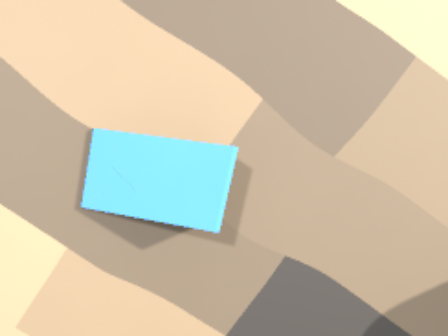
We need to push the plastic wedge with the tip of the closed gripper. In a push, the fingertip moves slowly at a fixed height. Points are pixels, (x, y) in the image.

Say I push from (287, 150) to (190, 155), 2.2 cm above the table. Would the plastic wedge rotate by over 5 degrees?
Yes.
